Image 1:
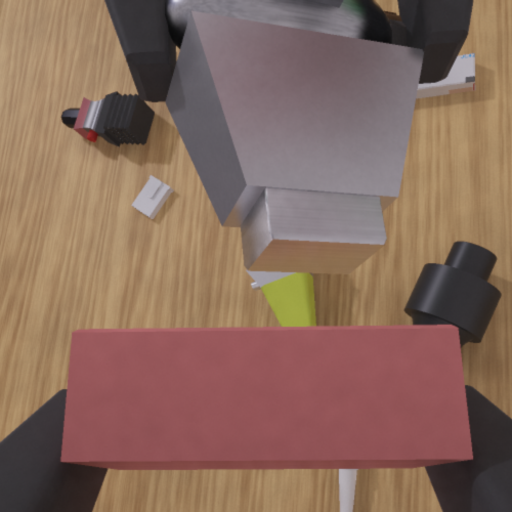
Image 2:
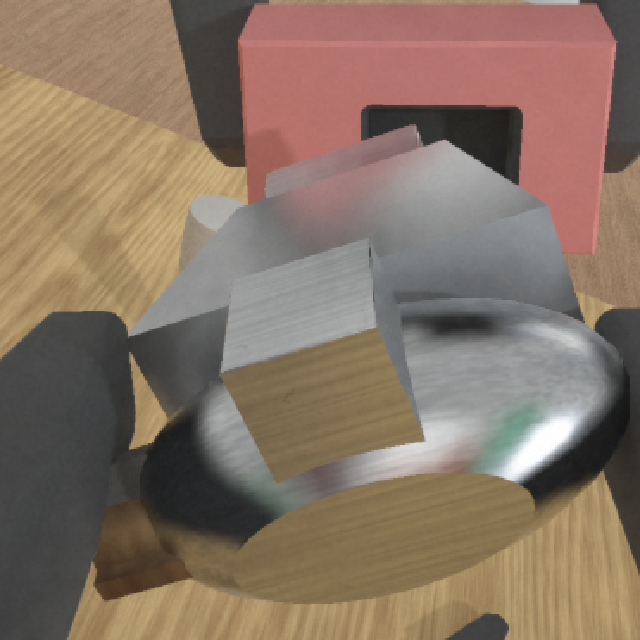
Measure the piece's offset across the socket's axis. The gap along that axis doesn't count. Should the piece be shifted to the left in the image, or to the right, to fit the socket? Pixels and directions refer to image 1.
It should be shifted to the left.

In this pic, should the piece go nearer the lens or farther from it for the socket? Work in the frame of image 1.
Farther

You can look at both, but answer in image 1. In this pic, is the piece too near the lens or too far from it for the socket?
Too near

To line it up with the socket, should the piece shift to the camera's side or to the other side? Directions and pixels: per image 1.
the other side

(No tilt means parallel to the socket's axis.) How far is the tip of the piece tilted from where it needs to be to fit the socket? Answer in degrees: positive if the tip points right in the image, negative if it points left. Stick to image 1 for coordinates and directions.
+5°

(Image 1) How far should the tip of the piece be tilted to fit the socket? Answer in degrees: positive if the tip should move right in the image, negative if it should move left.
-5°
